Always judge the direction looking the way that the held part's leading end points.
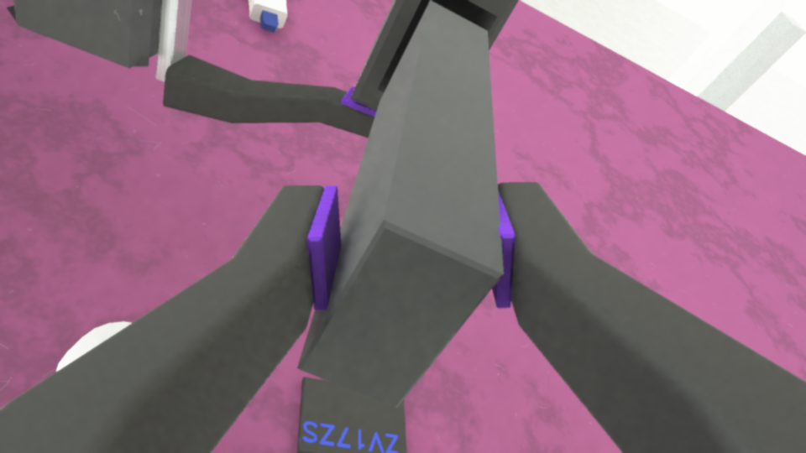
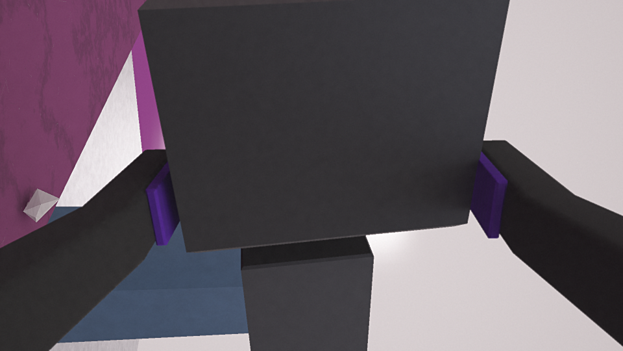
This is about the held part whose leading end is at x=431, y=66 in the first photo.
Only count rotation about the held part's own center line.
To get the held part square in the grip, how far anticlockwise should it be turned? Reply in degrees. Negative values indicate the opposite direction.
27

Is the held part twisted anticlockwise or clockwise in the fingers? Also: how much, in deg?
clockwise, 27 degrees
